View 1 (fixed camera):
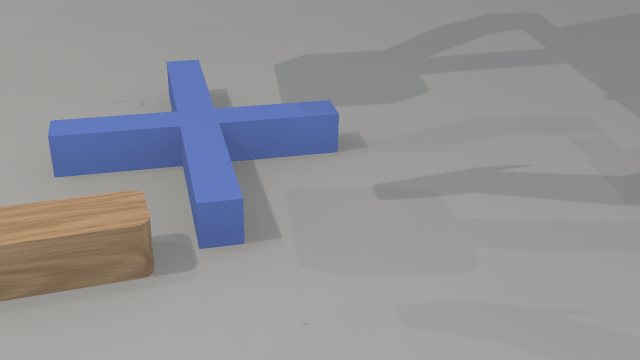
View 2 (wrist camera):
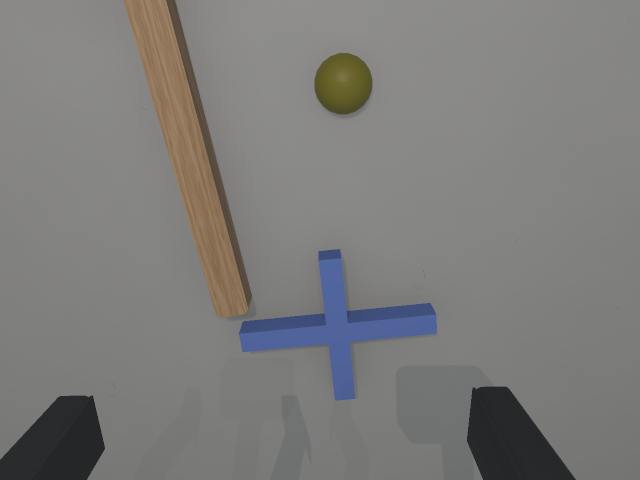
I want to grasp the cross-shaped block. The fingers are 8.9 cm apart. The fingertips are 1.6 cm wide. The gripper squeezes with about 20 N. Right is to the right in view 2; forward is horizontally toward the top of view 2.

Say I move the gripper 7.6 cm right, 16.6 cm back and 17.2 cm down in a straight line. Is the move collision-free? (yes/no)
yes
